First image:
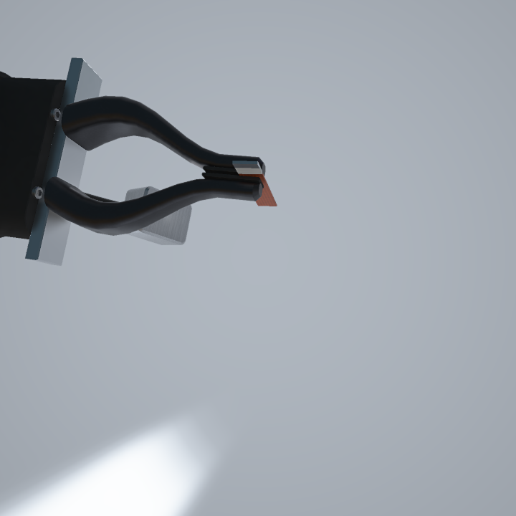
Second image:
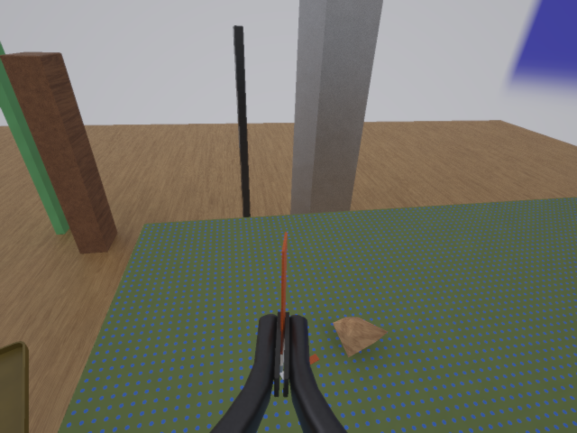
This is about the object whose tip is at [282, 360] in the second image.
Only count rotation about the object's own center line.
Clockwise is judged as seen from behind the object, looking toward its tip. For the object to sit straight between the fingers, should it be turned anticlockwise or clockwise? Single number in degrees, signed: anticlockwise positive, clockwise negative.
4
